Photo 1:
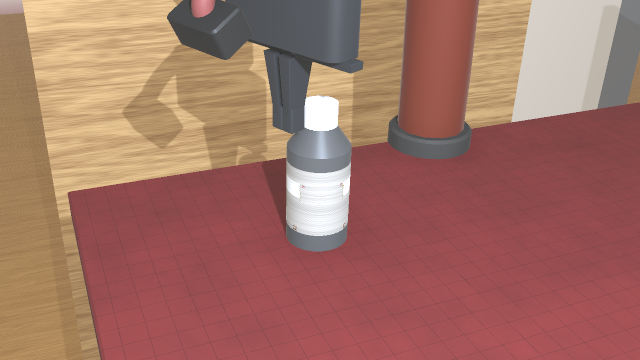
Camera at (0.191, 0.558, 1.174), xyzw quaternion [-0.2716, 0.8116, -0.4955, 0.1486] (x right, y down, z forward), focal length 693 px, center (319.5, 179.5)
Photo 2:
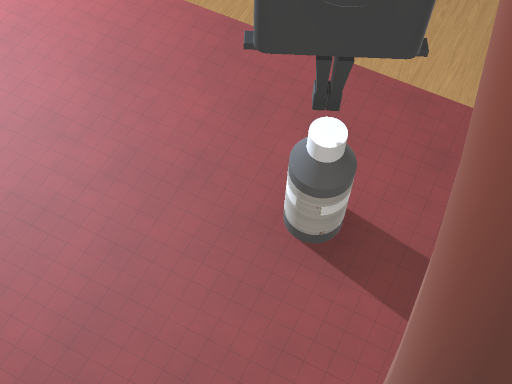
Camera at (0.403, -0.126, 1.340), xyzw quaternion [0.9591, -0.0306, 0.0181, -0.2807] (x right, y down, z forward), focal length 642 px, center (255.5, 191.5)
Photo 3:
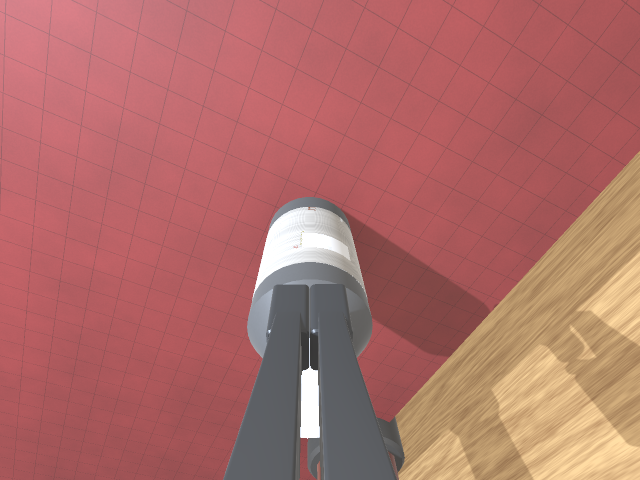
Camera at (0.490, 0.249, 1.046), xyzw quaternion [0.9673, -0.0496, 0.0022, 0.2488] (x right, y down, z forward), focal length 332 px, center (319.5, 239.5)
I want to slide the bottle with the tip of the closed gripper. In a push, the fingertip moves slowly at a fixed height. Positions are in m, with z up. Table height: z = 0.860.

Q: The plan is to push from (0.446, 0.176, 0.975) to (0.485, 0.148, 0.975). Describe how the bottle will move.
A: It starts to tip over.
